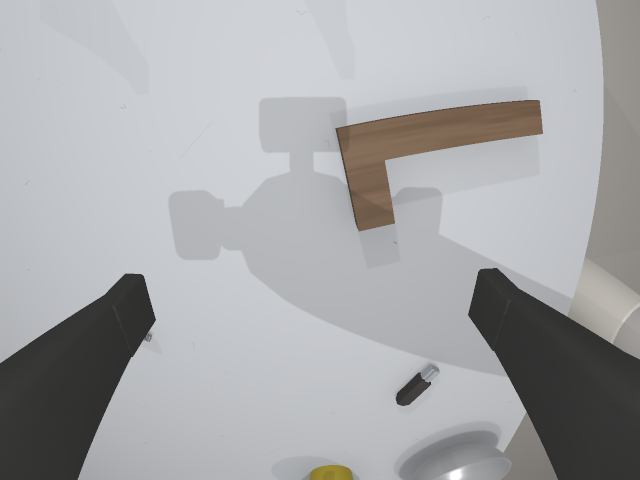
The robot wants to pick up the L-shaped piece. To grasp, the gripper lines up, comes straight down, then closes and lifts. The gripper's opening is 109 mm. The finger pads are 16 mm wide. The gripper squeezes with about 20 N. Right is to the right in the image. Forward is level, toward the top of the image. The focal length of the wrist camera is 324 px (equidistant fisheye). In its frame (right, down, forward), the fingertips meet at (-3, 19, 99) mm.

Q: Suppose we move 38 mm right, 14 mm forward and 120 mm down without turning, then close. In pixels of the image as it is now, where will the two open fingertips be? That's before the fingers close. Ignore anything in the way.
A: (284, 180) and (445, 181)

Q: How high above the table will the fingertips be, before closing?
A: 11 mm

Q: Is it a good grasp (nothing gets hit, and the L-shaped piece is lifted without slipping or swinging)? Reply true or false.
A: true

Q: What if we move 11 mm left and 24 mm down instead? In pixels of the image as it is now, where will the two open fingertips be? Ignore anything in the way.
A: (150, 266) and (421, 263)

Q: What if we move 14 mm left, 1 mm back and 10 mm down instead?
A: (130, 284) and (425, 283)
